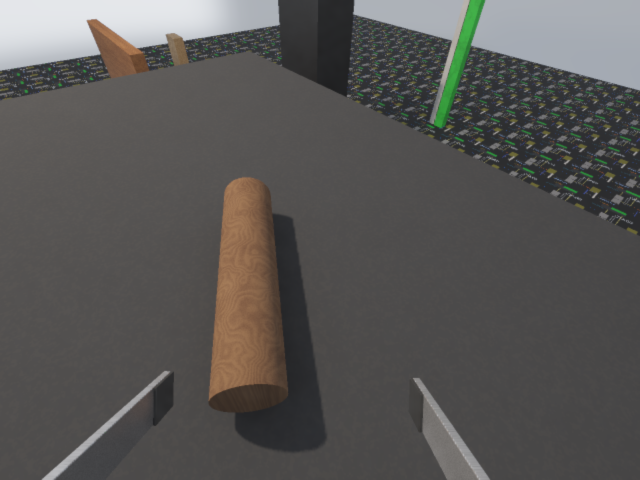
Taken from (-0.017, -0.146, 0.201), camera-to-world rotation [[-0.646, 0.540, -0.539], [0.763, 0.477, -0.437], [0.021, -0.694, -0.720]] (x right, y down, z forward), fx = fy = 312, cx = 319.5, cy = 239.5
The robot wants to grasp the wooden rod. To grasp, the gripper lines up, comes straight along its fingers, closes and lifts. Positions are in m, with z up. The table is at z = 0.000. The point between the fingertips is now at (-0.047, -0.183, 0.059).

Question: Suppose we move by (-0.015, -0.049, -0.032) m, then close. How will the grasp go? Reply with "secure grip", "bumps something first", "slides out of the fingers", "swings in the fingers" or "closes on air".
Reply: secure grip
